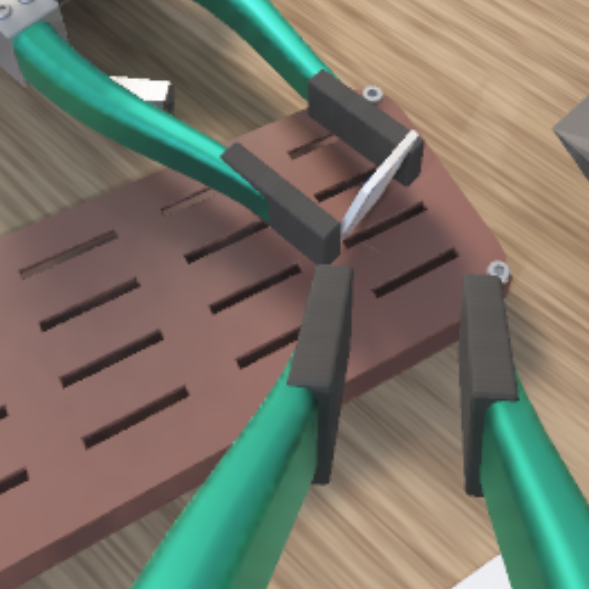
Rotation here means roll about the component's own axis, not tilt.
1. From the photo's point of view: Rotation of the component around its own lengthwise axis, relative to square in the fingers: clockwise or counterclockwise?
counterclockwise
